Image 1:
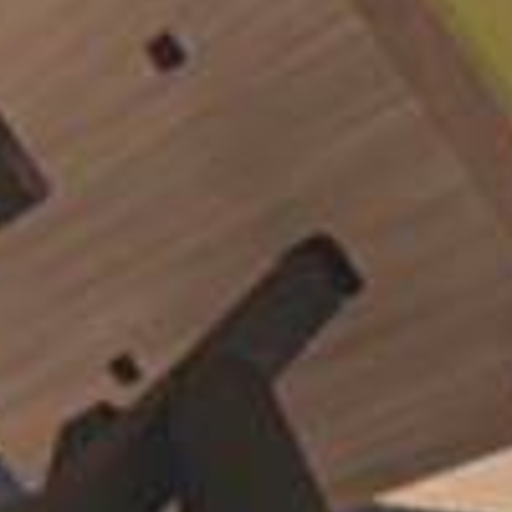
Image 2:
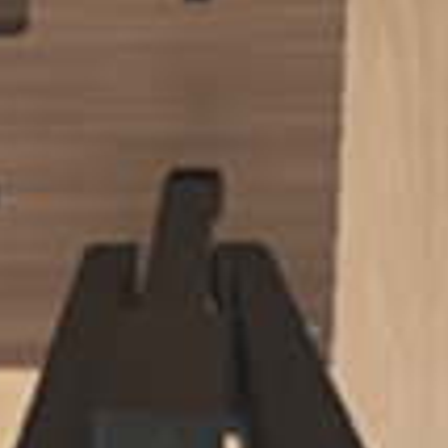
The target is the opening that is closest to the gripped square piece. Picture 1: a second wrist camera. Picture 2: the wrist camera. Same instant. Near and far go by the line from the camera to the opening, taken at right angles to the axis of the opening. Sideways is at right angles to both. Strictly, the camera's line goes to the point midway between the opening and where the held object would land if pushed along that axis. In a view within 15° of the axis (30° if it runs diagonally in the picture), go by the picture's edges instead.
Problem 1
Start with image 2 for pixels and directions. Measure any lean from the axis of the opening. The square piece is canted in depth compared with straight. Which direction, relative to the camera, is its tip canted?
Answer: Away from the camera
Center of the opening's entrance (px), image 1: [318, 273]
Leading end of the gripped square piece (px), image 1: [302, 291]
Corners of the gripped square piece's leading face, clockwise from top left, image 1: [260, 275], [309, 252], [345, 307], [295, 329]
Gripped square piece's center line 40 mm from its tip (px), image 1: [112, 492]
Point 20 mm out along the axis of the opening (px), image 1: [261, 359]
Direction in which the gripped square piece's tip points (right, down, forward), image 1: [0.53, -0.32, 0.78]
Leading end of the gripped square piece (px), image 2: [187, 204]
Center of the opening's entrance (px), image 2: [194, 195]
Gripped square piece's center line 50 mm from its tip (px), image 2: [170, 370]
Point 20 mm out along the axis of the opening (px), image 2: [207, 252]
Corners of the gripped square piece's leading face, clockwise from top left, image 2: [161, 179], [213, 180], [212, 230], [161, 228]
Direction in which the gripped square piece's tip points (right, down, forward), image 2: [0.10, -0.14, 0.99]
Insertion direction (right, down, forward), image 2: [-0.01, -0.19, 0.98]
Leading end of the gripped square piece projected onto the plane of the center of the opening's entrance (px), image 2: [185, 196]
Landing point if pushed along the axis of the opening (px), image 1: [310, 279]
